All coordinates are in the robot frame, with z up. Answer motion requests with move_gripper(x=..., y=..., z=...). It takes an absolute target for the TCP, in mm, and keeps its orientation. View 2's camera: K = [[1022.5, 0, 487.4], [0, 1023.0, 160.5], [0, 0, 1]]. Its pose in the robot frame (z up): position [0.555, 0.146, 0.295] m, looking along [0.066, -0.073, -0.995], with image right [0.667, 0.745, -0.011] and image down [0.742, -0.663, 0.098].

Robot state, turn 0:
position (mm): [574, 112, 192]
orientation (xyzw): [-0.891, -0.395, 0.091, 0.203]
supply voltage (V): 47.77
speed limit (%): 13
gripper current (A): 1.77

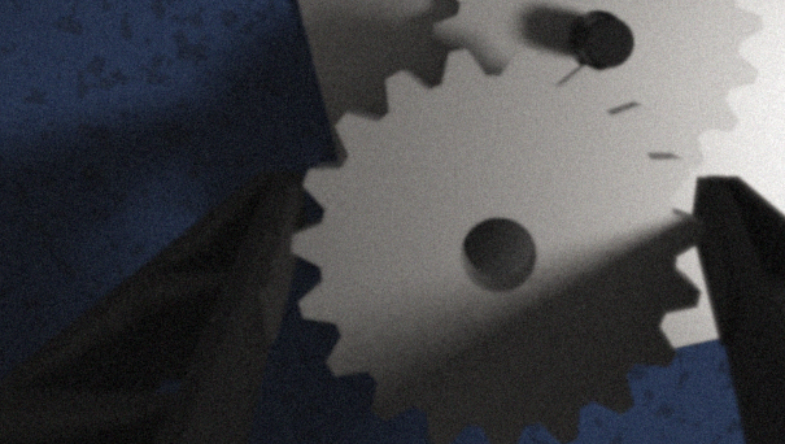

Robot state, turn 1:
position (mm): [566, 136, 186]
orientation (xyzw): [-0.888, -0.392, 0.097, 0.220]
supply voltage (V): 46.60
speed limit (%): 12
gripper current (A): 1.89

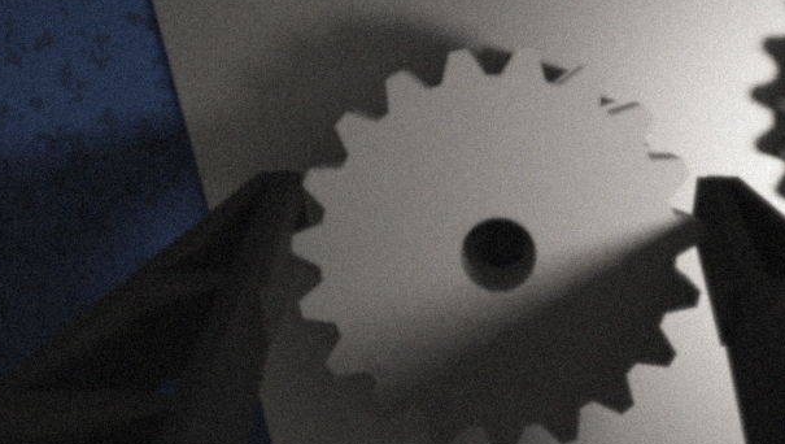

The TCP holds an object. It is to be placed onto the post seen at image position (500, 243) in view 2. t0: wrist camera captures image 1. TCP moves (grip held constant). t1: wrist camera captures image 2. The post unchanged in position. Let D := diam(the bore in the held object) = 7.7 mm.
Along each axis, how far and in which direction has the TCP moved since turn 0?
[-8, 24, -6]
